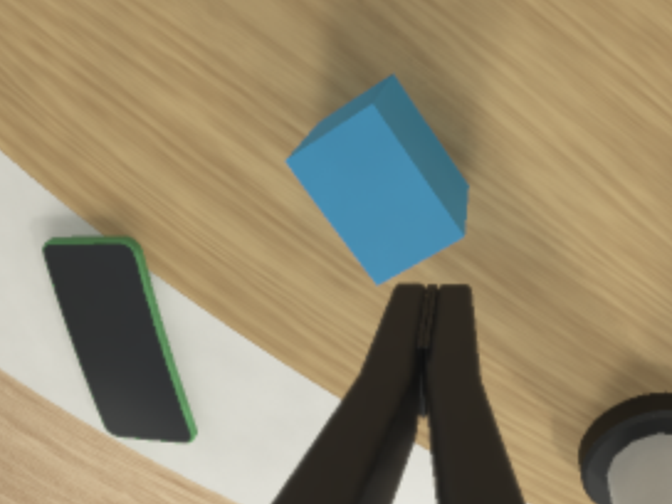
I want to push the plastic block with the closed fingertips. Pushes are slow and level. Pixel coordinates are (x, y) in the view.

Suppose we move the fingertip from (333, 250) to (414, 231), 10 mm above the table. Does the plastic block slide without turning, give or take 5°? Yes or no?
No
